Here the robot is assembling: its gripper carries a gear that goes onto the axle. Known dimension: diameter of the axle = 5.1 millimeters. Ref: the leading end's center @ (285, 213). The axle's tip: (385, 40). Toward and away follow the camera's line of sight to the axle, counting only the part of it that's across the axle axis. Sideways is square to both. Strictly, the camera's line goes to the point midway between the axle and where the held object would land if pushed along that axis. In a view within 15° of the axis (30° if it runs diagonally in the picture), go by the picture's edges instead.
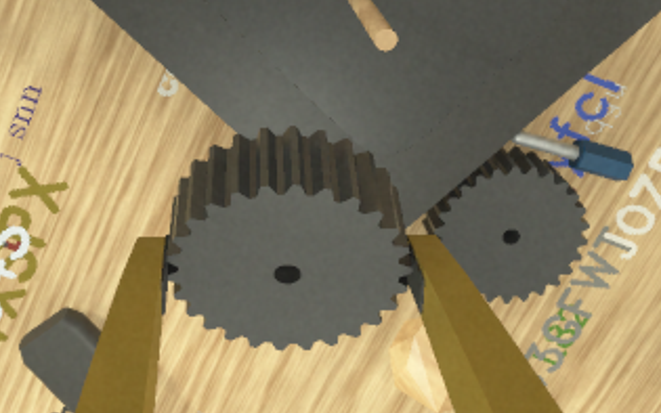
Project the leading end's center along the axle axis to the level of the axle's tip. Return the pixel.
(281, 190)
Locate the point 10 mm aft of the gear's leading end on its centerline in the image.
(286, 247)
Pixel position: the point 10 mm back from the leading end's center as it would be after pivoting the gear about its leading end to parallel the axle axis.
(288, 235)
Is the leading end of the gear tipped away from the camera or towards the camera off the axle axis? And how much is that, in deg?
16° towards
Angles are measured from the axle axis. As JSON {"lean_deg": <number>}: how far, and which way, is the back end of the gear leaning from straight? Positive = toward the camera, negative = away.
{"lean_deg": -16}
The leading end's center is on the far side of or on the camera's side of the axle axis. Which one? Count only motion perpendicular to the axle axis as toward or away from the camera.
far side
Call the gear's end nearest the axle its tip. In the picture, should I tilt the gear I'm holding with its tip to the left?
Yes
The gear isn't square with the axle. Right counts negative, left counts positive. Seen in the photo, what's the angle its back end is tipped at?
8°
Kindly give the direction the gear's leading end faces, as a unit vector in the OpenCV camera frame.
[0.05, -0.57, 0.82]
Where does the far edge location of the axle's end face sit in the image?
(389, 50)
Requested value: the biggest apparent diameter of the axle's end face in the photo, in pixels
23
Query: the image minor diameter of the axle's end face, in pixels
21
